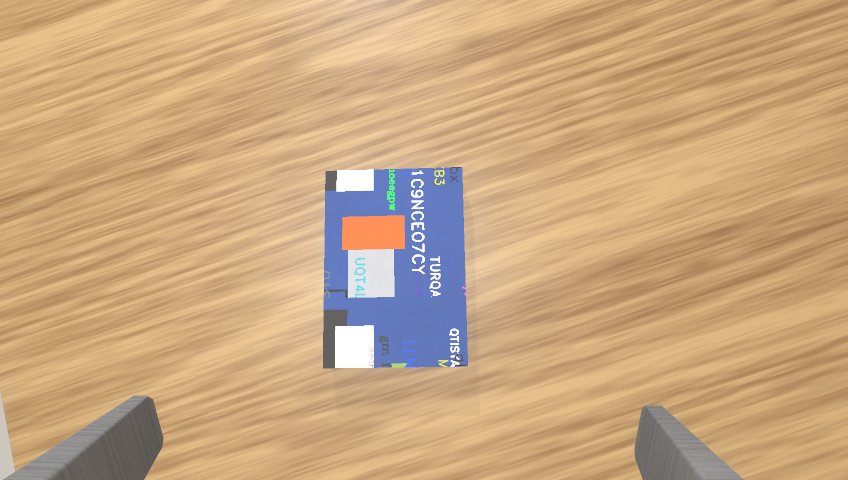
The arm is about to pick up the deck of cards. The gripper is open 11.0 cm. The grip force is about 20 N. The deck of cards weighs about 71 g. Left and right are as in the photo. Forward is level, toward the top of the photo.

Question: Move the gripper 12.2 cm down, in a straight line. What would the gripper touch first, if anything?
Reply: The table
